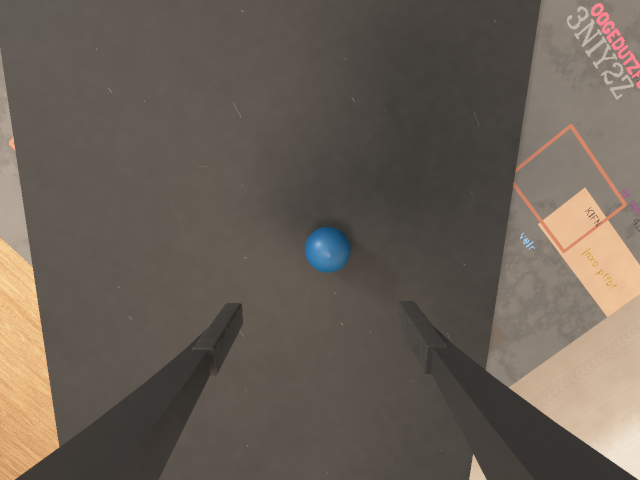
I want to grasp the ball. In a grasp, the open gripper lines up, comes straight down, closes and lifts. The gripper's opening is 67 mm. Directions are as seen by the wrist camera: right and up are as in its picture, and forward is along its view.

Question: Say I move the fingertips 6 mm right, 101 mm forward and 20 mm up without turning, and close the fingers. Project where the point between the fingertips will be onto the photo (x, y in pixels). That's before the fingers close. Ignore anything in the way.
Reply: (327, 255)

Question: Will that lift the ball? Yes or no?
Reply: Yes
